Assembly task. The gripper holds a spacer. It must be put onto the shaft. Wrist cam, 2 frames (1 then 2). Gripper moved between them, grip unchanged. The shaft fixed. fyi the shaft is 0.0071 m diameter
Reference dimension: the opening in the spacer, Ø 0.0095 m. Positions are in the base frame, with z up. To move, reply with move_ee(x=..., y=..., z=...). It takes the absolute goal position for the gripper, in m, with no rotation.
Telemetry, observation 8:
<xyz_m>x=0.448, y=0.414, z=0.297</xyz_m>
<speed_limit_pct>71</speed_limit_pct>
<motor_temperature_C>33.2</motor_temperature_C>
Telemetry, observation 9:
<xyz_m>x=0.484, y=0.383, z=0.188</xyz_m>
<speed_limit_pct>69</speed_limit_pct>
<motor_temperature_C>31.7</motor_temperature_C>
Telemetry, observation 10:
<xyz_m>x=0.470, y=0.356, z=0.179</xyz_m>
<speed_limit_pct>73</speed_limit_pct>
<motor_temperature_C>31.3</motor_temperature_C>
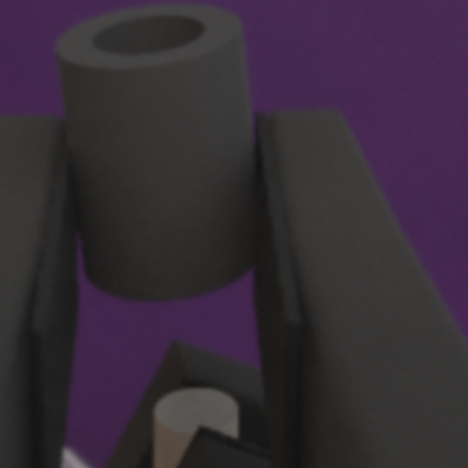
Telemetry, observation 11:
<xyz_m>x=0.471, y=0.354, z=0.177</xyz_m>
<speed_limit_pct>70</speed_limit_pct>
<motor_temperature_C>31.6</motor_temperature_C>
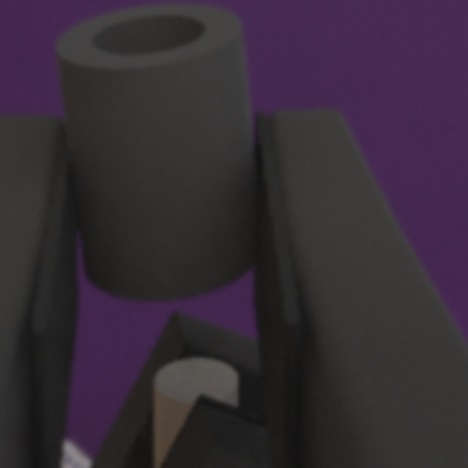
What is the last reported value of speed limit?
70%
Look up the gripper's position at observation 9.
x=0.484, y=0.383, z=0.188
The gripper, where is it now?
x=0.471, y=0.354, z=0.177
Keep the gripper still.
move_ee(x=0.471, y=0.354, z=0.177)
